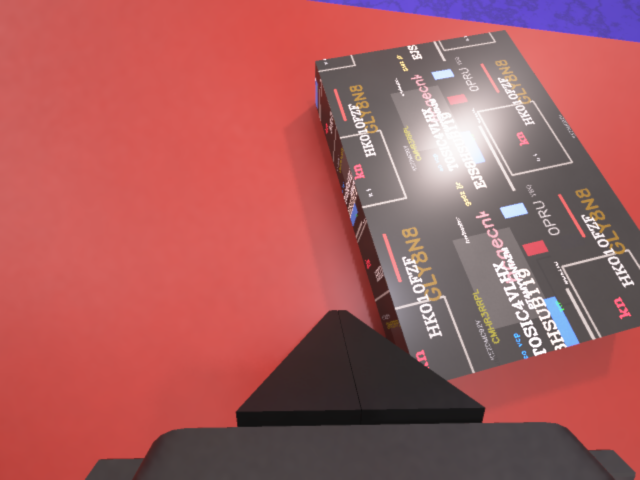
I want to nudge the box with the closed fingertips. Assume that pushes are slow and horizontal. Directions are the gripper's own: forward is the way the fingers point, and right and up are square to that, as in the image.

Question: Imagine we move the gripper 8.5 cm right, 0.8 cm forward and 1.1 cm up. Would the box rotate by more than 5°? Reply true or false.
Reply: true

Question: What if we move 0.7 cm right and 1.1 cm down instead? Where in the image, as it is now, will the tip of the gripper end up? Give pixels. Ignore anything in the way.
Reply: (351, 338)

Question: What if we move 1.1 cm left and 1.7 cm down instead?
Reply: (314, 348)

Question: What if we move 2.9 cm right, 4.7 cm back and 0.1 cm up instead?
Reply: (438, 396)

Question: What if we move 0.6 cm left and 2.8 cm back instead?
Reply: (327, 358)
